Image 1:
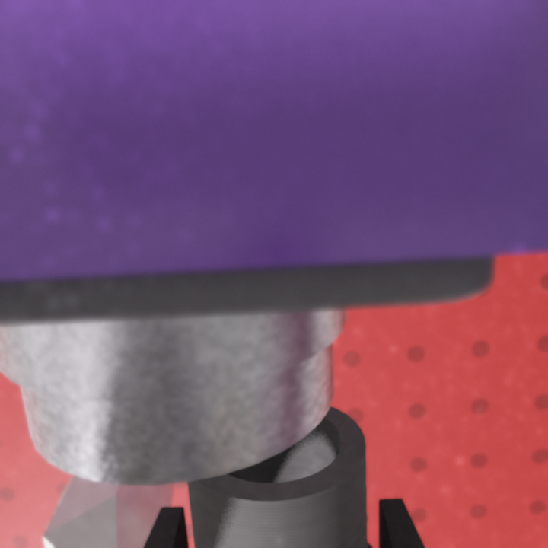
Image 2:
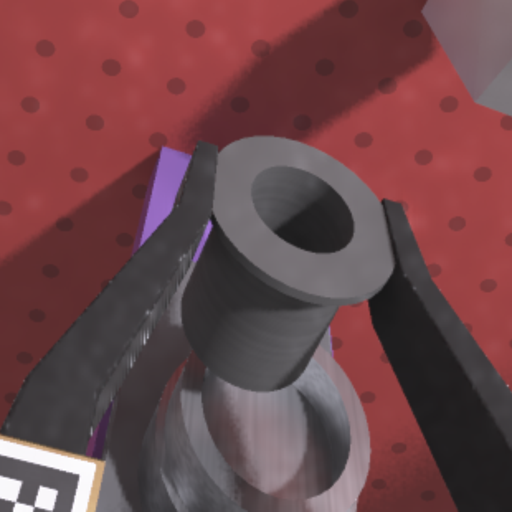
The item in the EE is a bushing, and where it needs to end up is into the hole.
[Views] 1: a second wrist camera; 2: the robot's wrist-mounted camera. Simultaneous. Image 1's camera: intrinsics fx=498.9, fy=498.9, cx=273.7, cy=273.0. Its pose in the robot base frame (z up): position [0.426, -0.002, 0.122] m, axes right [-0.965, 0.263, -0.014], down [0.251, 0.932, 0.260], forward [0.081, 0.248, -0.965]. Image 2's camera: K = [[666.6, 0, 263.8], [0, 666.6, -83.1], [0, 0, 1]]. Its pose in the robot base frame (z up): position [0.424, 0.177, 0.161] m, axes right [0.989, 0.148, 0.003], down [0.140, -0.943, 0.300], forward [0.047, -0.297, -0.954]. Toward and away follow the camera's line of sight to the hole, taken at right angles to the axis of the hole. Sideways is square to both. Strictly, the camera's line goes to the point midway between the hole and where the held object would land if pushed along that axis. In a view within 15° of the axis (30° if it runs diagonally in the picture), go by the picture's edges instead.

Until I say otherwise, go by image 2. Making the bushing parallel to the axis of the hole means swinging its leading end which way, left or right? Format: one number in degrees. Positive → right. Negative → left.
1
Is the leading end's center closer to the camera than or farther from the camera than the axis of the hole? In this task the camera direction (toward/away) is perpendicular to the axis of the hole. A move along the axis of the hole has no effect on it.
Farther
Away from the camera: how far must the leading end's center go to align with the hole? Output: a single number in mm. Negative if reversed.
-1
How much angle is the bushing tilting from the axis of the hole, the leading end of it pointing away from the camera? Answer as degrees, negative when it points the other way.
1
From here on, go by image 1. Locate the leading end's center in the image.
[274, 440]
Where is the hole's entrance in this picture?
[189, 388]
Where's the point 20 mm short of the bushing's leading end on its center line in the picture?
[280, 537]
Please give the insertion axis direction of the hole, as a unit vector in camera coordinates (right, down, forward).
[-0.06, -0.96, -0.26]
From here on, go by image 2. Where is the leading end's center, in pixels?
[247, 320]
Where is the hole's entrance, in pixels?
[276, 408]
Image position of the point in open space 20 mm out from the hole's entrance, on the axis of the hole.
[310, 344]
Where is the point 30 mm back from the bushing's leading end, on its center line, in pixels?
[296, 220]
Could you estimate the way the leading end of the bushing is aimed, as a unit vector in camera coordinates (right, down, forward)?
[-0.35, 0.88, 0.31]
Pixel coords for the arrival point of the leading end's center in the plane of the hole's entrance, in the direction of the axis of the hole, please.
[226, 365]
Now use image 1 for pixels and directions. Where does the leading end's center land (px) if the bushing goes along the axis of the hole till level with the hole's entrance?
[270, 365]
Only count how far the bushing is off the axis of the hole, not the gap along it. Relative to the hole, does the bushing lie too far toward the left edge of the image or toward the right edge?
It lies too far toward the right edge.
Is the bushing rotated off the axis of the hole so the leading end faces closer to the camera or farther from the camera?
Farther
